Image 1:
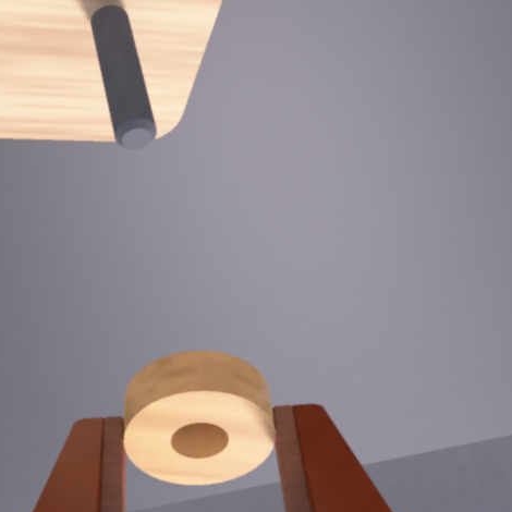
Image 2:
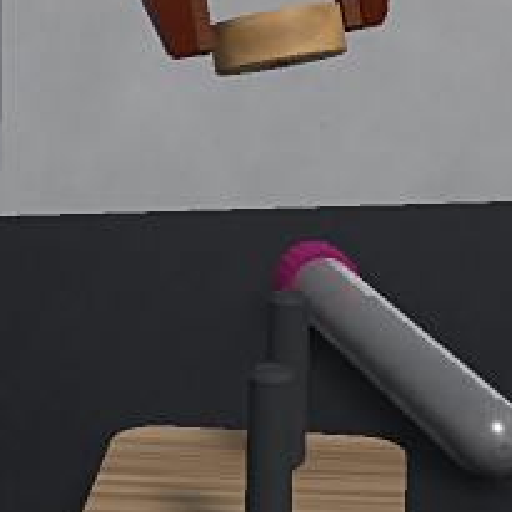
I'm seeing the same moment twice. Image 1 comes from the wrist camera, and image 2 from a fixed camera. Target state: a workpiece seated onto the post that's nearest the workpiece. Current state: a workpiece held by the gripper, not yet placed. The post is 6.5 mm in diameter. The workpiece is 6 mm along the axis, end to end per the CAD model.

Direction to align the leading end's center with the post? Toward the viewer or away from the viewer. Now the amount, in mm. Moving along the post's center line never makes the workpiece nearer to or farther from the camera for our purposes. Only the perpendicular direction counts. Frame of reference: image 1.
1.1 mm toward
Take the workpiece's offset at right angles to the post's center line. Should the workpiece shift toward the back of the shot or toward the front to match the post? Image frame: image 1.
Toward the front
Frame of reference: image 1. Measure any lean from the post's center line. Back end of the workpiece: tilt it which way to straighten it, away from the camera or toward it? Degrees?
Away from the camera, 17°
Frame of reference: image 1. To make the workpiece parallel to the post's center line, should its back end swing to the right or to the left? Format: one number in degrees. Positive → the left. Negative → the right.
-7
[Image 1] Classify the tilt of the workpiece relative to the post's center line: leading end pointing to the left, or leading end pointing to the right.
right
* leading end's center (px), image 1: (196, 398)
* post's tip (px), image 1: (137, 138)
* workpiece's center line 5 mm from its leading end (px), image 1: (199, 431)
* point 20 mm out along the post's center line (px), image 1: (161, 246)
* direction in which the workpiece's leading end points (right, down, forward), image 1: [-0.02, -0.68, 0.73]
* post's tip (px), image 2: (272, 368)
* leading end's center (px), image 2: (281, 63)
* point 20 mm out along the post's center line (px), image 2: (275, 226)
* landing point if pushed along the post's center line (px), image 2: (273, 370)
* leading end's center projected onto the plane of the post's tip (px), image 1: (137, 143)
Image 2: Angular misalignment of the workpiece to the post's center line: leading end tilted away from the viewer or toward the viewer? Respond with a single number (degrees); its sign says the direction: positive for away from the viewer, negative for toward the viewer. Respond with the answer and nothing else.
-14
